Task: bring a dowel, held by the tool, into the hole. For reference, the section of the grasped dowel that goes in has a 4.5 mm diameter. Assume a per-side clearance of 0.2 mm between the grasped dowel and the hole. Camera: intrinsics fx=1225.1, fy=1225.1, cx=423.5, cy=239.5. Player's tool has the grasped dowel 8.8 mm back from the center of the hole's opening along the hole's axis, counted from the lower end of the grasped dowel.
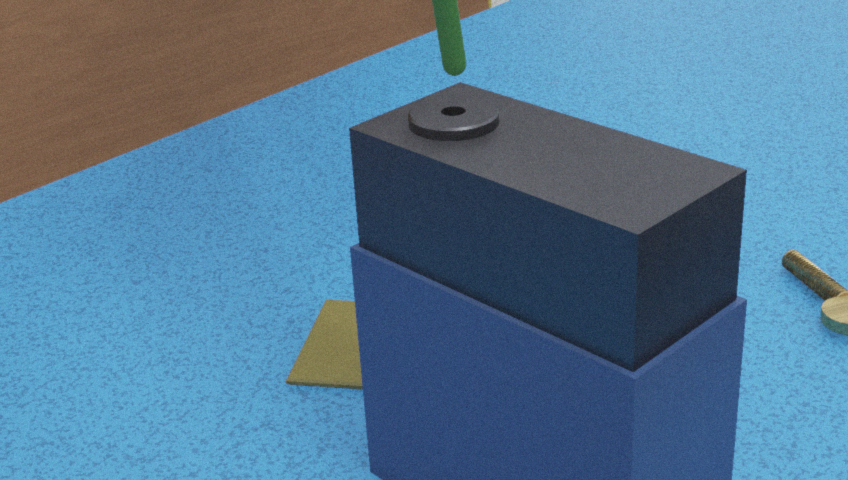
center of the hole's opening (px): (453, 111)
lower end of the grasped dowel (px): (456, 74)
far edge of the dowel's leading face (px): (456, 72)
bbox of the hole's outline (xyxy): [440, 106, 465, 115]
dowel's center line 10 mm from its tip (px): (448, 23)
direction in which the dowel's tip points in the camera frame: [0.16, 0.86, 0.49]
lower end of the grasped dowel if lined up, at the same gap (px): (451, 67)
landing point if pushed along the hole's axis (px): (458, 119)
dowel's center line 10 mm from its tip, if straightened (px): (454, 22)
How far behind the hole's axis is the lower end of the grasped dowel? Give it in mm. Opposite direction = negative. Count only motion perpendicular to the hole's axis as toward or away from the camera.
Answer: -4.0
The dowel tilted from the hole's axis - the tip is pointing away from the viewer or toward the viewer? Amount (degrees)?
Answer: away, 1.8°
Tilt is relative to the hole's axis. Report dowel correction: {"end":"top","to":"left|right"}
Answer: {"end":"top","to":"right"}
